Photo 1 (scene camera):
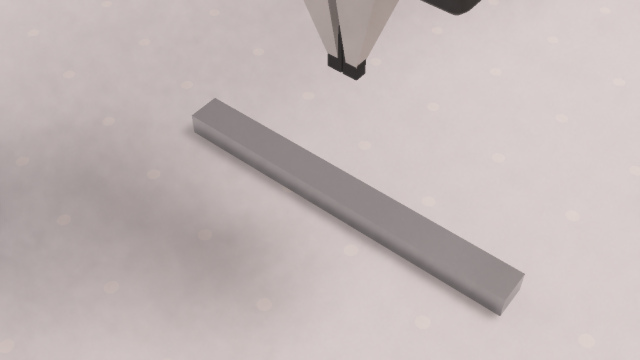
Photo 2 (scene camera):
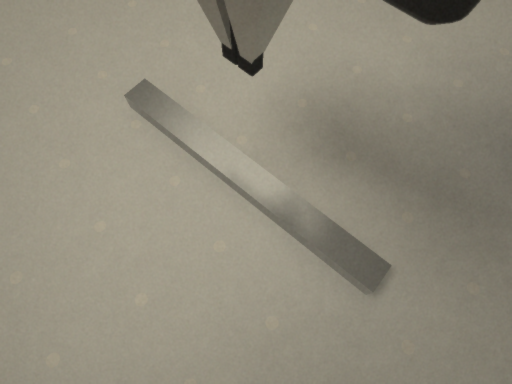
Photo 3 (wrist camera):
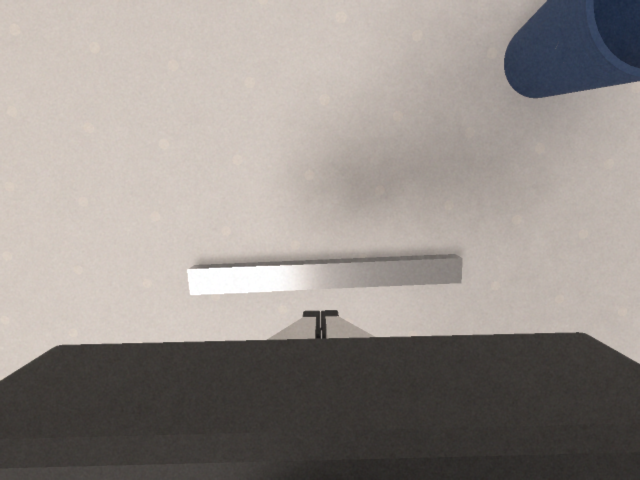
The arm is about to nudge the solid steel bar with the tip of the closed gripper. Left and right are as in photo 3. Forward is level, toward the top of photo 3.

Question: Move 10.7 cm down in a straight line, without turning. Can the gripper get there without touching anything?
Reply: No.
